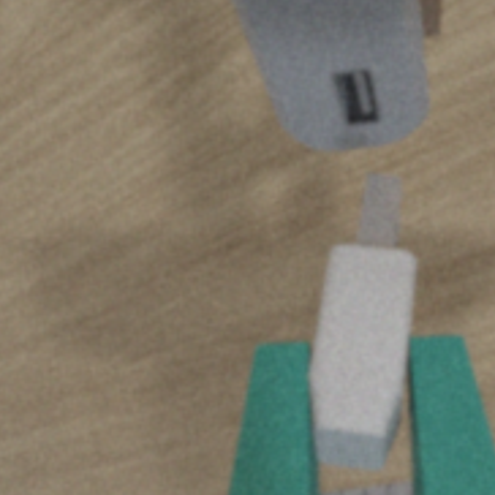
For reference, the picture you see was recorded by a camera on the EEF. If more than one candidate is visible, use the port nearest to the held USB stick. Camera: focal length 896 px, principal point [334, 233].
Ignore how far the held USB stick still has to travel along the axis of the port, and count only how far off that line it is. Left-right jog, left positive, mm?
2.8 mm
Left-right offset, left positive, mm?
-2.8 mm
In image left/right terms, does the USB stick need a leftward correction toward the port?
Yes
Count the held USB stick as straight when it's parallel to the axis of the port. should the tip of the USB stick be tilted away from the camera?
no
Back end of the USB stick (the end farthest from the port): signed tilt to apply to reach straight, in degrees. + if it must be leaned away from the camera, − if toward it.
6°
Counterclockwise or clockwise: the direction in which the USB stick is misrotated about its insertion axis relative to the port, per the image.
clockwise
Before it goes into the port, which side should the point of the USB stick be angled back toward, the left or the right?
It should be angled back toward the left.
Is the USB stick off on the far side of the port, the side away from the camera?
No
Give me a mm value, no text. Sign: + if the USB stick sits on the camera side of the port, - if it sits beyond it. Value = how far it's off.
2.8
